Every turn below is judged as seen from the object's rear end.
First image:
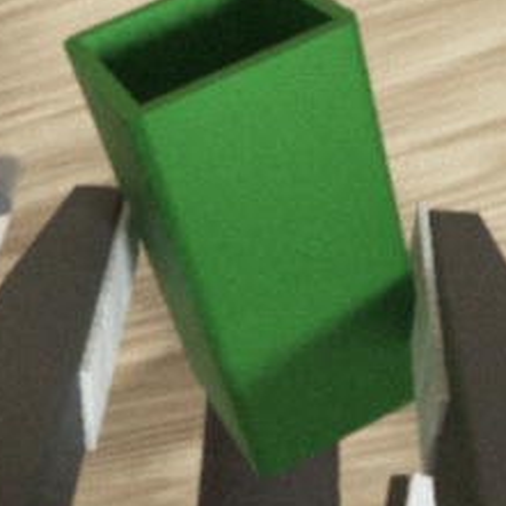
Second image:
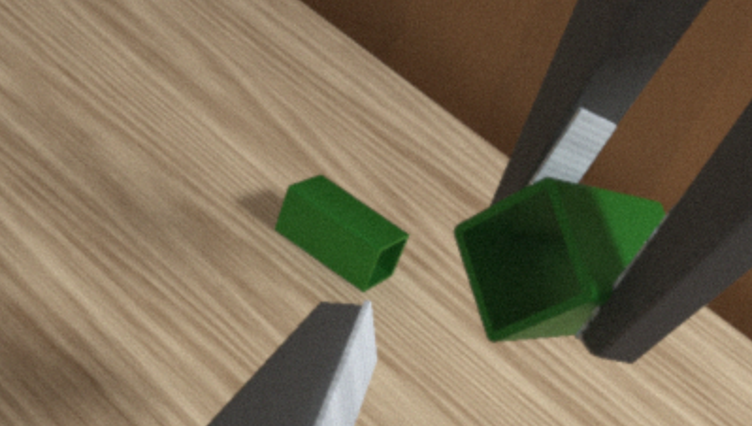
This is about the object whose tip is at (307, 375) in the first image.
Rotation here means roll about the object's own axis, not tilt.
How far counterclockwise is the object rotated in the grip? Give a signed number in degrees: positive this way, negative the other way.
28
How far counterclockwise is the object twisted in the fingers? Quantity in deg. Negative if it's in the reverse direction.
28
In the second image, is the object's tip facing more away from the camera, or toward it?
toward
